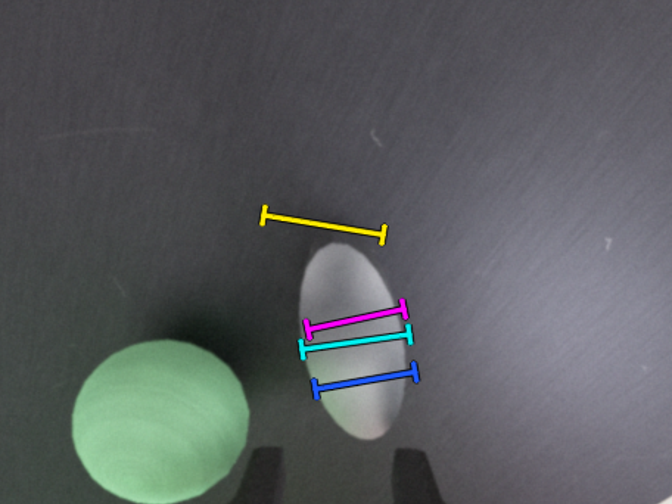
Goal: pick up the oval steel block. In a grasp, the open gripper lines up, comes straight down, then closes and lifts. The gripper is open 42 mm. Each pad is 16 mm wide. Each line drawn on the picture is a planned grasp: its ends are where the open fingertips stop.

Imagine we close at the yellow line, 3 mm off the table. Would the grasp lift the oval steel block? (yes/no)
no
